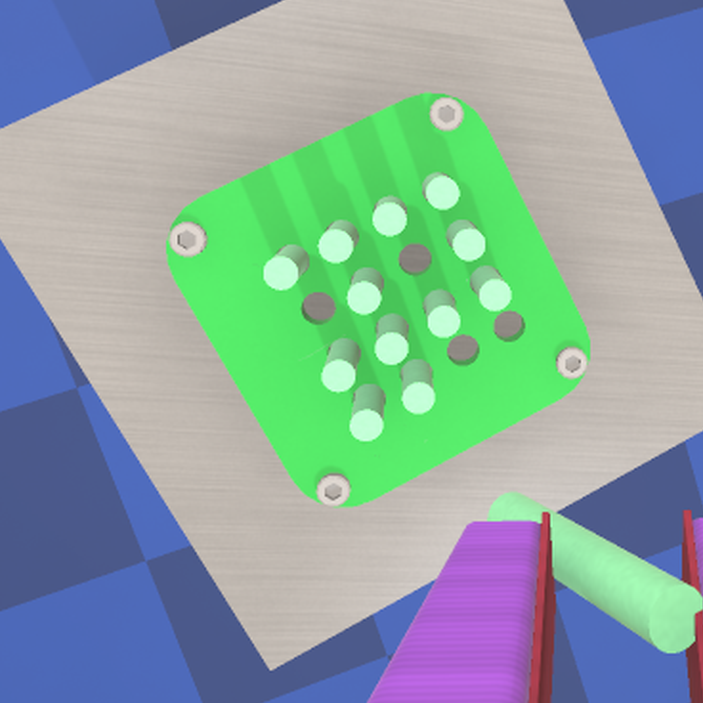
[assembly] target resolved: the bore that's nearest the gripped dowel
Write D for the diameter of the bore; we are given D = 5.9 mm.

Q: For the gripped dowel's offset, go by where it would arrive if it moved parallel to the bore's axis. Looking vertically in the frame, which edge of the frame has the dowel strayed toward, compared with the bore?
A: The bottom edge
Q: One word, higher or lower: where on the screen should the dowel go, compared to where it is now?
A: higher
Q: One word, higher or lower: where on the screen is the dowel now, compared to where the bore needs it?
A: lower
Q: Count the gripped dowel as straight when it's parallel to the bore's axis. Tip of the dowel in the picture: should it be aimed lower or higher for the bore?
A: higher
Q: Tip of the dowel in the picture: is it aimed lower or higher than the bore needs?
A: lower
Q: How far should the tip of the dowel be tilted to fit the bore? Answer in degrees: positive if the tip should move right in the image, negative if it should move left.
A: +18°
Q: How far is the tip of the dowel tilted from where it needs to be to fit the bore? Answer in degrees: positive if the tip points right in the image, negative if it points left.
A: -18°
